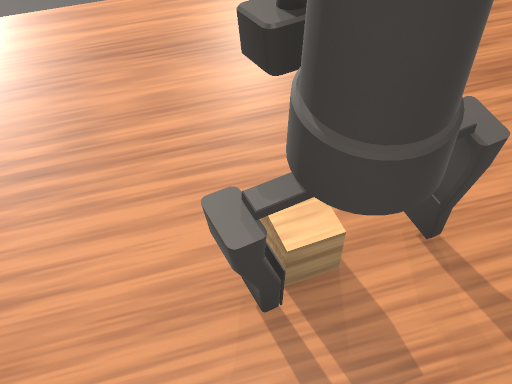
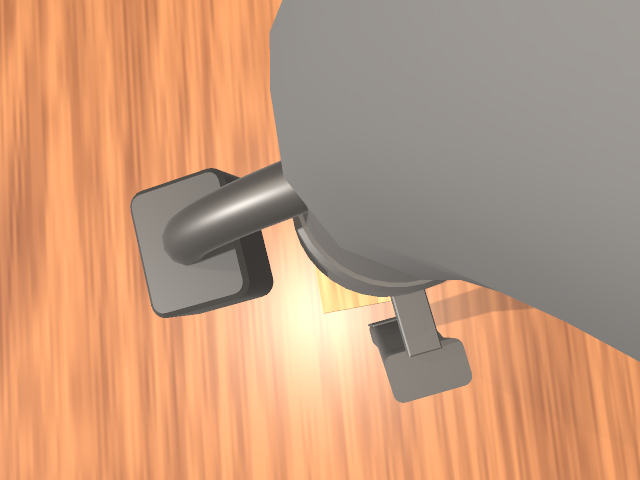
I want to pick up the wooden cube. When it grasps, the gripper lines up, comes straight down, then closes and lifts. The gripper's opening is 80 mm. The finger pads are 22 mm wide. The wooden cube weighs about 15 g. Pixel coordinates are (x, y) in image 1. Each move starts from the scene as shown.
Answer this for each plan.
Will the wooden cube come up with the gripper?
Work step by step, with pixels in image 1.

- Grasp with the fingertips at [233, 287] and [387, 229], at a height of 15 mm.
Way in: clear.
The fingers overlap it by 14 mm from their tips.
Width at the pads: 28 mm
Once gripped, the pads press on it head-on.
Weight: about 15 g
Center of mass: [300, 236], 11 mm horizontally from the middle of where it's gripped
The pads can hold that.
Answer: Yes.

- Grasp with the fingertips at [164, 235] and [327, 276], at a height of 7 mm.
Way in: a finger hits the wooden cube at [336, 235].
Answer: No.

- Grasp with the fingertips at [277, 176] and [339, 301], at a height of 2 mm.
Way in: clear.
The fingers overlap it by 27 mm from their tips.
Width at the pads: 28 mm
Once gripped, the pads press on it head-on.
Weight: about 15 g
Center of mass: [300, 236], 8 mm horizontally from the middle of where it's gripped
The pads can hold that.
Answer: Yes.
